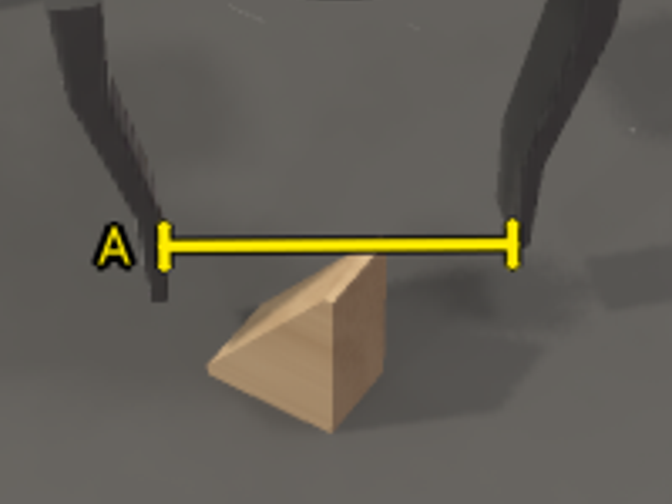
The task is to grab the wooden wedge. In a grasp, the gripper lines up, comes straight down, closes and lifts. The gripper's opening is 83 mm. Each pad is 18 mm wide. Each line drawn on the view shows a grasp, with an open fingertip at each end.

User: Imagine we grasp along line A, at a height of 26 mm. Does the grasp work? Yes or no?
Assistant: No
